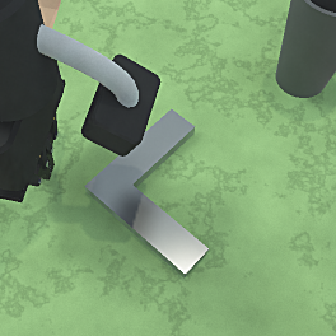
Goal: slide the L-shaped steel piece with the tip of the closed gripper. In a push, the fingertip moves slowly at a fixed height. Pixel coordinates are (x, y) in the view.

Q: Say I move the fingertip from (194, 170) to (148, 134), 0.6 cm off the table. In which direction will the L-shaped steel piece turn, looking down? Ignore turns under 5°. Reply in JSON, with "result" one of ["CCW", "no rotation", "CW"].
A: {"result": "CCW"}
